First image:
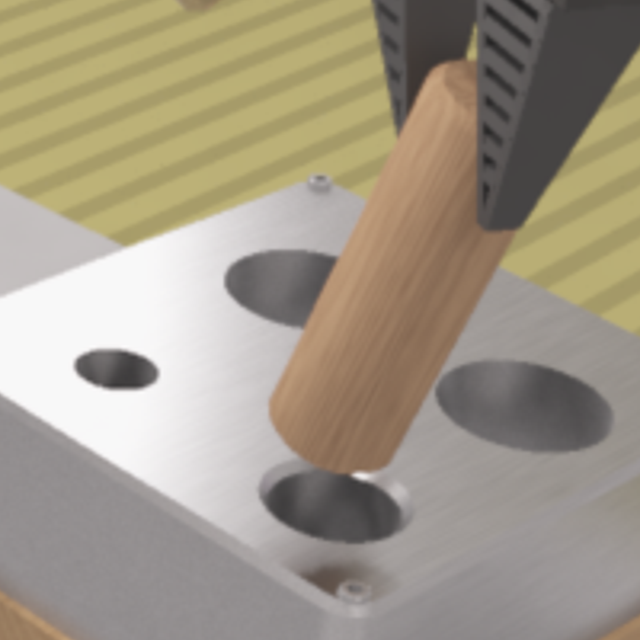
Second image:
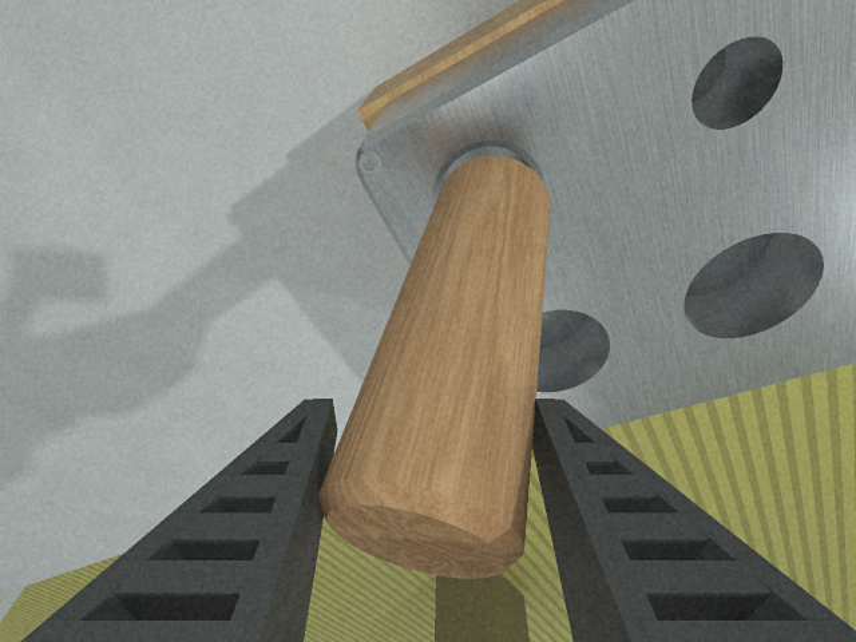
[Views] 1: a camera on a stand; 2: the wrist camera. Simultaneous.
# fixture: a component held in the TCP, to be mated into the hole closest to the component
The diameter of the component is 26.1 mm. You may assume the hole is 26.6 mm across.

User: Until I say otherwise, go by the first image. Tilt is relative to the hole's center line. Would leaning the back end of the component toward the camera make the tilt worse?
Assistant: Yes

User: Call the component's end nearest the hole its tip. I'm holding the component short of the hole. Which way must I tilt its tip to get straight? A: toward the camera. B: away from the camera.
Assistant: A

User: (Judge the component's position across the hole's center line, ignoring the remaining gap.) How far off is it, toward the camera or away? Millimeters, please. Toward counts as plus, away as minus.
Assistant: +2 mm

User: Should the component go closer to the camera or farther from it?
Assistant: Farther

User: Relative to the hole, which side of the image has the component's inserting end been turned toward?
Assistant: Left

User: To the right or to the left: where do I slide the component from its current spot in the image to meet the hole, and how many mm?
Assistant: To the right, 4 mm

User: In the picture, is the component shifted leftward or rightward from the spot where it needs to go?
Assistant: It's shifted leftward.

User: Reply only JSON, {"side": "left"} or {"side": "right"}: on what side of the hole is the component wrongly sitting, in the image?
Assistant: {"side": "left"}
